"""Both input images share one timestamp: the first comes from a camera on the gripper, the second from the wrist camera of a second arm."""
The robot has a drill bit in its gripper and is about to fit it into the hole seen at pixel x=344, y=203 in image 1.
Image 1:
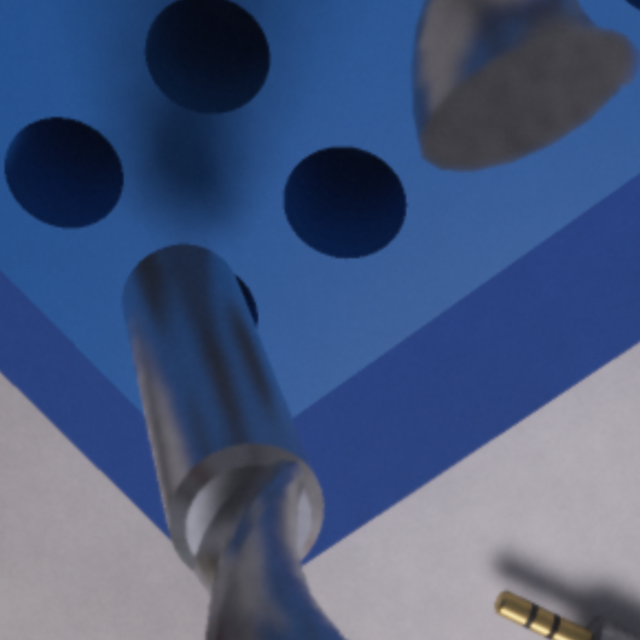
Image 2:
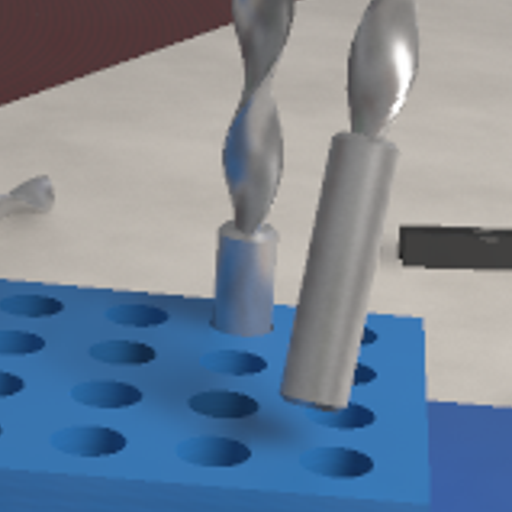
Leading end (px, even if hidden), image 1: (179, 295)
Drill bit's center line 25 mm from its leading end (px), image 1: (213, 408)
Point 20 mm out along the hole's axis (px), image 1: (319, 303)
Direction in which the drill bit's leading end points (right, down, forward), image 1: [-0.19, -0.25, 0.95]
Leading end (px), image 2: (311, 406)
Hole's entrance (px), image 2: (340, 414)
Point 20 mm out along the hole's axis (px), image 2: (349, 304)
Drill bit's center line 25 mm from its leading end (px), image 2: (343, 254)
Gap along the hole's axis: 7.6 mm
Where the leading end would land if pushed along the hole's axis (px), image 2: (308, 449)
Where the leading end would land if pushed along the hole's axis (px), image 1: (194, 258)
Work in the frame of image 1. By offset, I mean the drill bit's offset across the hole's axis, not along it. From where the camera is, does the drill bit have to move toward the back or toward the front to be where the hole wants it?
front
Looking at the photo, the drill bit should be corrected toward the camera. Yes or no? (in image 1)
Yes
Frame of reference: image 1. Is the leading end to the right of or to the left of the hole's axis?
Left
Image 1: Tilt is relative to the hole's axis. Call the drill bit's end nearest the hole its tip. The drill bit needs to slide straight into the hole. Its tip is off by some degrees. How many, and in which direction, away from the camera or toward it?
12 degrees, away from the camera.
